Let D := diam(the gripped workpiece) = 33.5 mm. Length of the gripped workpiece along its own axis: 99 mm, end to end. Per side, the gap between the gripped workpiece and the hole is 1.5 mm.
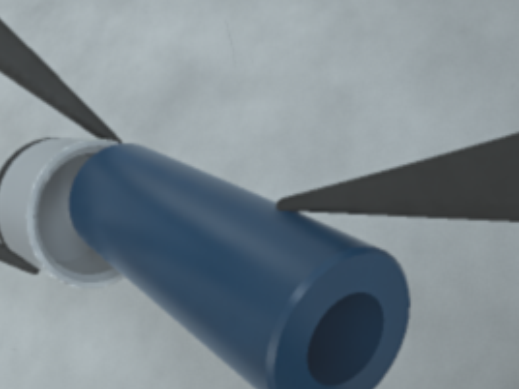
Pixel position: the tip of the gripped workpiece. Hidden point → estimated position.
[122, 199]
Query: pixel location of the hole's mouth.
[97, 214]
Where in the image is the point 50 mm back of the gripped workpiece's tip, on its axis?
[208, 252]
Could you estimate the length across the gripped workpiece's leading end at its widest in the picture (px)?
114 px
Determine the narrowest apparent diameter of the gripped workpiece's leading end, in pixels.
100 px
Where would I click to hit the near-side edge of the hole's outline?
[41, 203]
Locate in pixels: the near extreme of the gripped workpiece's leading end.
[71, 187]
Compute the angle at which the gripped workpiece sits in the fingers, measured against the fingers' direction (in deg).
15°
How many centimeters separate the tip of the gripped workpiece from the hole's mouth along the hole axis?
0.32 cm
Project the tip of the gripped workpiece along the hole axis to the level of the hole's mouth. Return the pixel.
[117, 198]
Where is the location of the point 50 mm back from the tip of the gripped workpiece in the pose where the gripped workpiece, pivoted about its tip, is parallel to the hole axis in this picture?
[229, 219]
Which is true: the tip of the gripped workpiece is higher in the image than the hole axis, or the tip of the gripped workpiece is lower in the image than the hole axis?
Higher
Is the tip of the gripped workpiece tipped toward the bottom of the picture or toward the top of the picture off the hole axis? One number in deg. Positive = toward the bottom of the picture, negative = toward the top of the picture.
-10
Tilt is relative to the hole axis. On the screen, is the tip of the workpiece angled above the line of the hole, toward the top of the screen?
Yes
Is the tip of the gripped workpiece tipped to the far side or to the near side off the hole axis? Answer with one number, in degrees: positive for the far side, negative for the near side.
4
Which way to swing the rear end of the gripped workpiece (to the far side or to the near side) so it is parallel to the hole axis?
Far side
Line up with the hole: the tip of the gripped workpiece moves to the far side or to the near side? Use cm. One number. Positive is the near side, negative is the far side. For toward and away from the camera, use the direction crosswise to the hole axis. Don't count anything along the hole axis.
0.54
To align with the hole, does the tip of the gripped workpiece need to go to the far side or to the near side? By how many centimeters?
Near side, 0.54 cm
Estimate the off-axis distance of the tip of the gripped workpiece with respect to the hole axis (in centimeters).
0.81 cm
